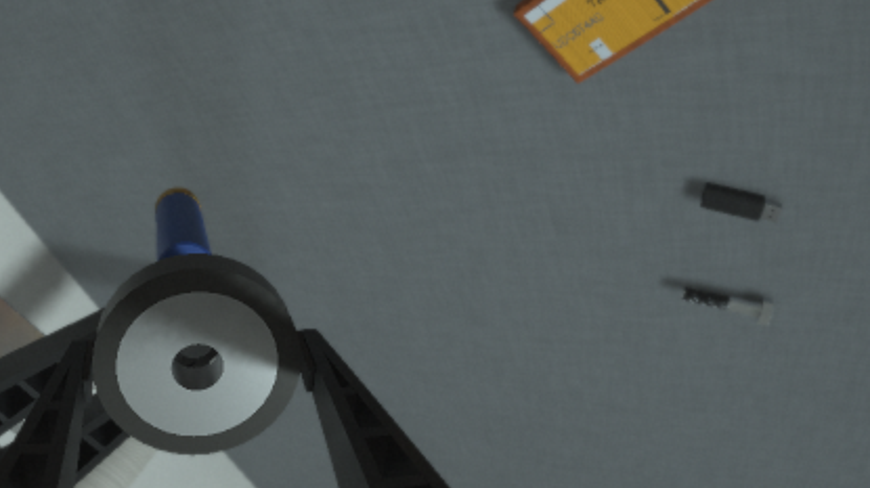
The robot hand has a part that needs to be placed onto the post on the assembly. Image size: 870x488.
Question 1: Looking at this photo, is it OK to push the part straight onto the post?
Yes. It's lined up and straight, so guide it straight on.

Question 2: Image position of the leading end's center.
(194, 346)

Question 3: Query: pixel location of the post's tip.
(194, 340)

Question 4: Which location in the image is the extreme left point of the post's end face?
(174, 342)

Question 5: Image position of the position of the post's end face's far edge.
(196, 358)

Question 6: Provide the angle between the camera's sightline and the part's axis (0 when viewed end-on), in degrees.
25

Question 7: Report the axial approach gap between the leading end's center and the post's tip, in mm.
2

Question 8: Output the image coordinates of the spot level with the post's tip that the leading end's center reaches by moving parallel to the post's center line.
(194, 342)
